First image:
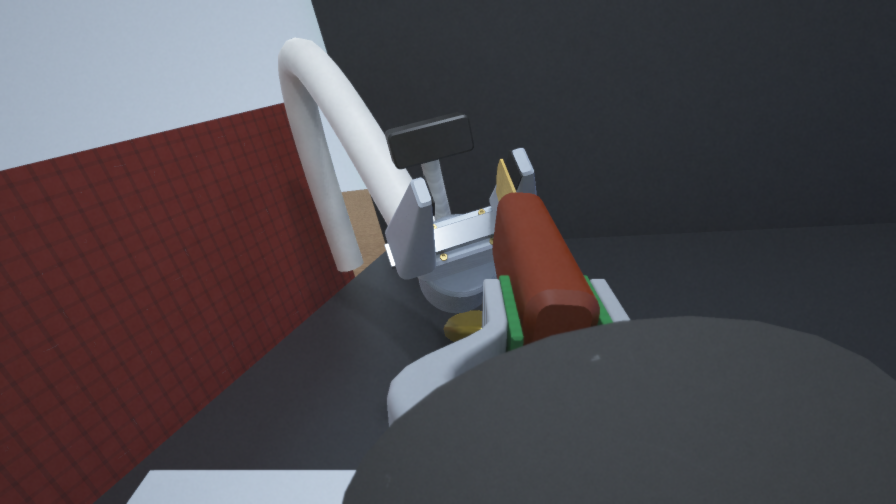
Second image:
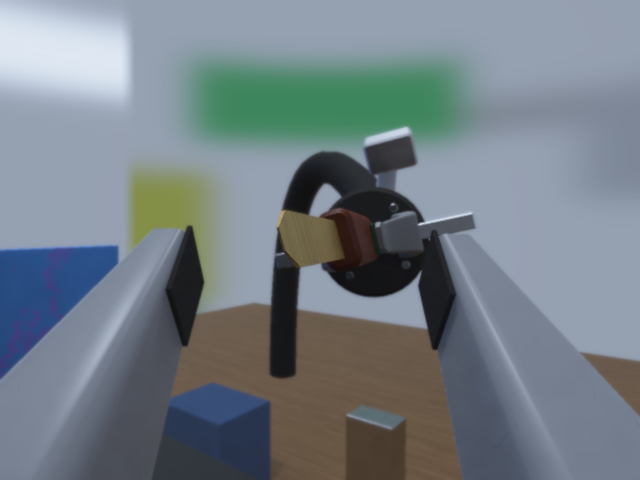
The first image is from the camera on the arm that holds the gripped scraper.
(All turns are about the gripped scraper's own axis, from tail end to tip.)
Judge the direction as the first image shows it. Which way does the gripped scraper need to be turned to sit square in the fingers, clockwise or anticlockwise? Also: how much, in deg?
Anticlockwise, 4.2°
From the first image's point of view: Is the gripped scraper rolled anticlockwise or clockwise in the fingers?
Clockwise
